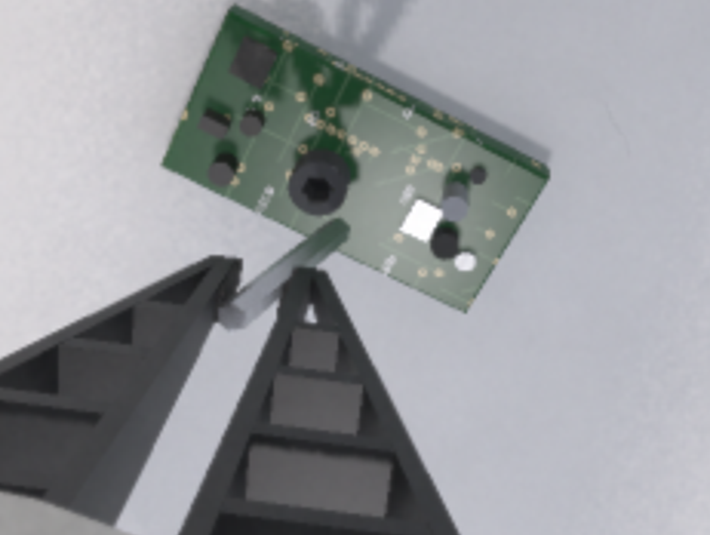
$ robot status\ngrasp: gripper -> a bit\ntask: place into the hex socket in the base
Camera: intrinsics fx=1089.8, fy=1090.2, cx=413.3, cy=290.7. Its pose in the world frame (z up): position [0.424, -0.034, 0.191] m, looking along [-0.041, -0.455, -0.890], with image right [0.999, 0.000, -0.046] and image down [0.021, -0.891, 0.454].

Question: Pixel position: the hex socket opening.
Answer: (317, 189)
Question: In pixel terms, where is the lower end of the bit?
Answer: (338, 229)
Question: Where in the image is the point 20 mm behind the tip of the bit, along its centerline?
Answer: (299, 262)
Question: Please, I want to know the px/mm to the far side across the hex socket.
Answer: 4.9
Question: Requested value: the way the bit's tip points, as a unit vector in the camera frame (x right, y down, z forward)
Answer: [0.27, -0.33, 0.90]
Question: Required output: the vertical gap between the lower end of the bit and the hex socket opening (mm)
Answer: 6
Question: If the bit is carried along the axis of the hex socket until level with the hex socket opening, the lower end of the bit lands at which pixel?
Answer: (342, 217)
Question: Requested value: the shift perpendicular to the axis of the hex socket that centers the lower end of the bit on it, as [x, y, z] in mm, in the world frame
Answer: [-4.6, 5.6, 0.0]
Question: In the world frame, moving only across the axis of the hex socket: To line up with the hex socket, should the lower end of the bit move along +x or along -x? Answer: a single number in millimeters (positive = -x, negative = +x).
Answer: 5
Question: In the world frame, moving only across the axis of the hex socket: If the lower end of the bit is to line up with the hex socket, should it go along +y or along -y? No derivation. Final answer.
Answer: +y
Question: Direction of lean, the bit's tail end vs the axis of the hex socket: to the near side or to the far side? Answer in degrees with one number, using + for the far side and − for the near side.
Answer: -3
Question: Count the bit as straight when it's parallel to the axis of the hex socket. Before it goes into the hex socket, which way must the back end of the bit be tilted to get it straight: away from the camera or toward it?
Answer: The back end must be tilted 3° away from the camera.
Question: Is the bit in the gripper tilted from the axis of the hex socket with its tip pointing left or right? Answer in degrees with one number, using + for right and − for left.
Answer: 15
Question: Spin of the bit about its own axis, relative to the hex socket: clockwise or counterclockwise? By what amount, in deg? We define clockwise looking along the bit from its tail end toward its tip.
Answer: Hard to tell from this view: probably between 10° counterclockwise and 39° counterclockwise. A closer look or another angle would help.
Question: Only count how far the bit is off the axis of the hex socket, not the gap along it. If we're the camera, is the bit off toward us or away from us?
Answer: away from us
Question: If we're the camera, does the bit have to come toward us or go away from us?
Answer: toward us
